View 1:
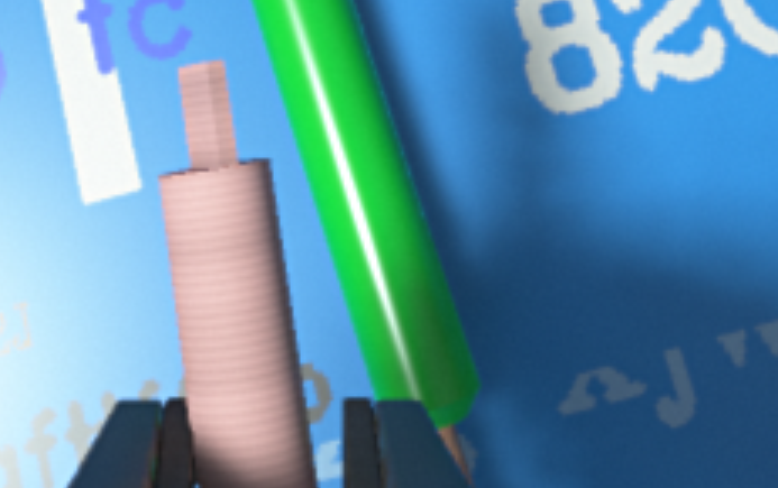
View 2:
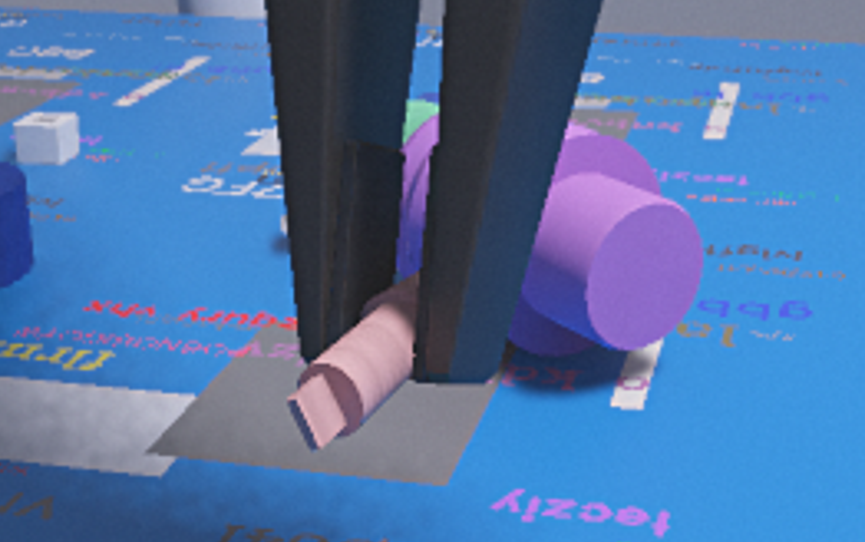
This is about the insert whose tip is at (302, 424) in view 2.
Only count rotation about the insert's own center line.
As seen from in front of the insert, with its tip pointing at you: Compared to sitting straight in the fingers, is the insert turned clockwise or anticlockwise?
Anticlockwise

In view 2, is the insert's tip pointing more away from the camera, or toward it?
Toward

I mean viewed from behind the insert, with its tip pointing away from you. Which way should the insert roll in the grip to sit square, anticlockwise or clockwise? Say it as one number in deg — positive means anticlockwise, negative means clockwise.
22.2
